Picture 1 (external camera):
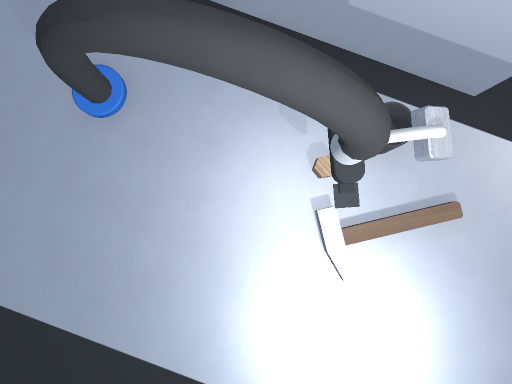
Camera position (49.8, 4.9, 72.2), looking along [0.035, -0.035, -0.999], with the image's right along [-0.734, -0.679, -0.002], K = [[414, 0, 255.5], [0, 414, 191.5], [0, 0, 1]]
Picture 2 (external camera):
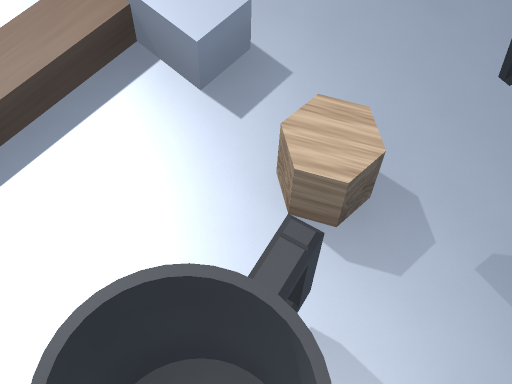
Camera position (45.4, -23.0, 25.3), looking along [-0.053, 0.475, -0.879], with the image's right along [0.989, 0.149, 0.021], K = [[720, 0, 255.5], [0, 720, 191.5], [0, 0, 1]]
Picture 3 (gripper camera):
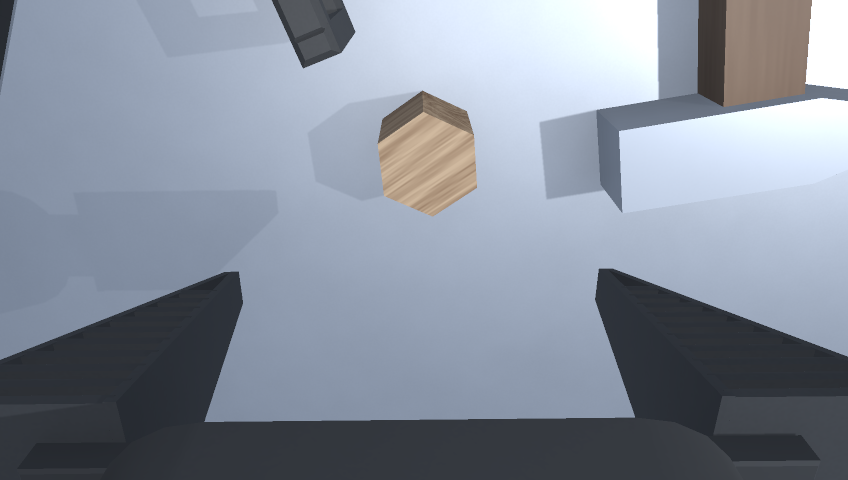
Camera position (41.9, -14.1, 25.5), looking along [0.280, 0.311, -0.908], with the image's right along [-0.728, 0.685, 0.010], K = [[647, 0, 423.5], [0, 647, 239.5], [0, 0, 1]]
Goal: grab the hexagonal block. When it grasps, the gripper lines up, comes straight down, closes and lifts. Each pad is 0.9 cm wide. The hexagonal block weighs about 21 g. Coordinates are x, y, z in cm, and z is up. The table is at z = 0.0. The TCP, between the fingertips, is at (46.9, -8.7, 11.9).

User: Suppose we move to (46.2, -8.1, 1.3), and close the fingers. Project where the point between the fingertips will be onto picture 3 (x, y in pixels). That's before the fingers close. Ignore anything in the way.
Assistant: (442, 151)

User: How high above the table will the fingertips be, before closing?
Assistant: 1.3 cm

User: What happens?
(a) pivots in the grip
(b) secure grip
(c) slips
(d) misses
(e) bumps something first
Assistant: b

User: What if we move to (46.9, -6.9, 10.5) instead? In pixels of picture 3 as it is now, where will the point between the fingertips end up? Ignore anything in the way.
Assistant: (466, 303)

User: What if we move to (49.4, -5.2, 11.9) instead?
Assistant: (441, 424)

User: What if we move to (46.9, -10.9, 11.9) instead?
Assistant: (353, 224)
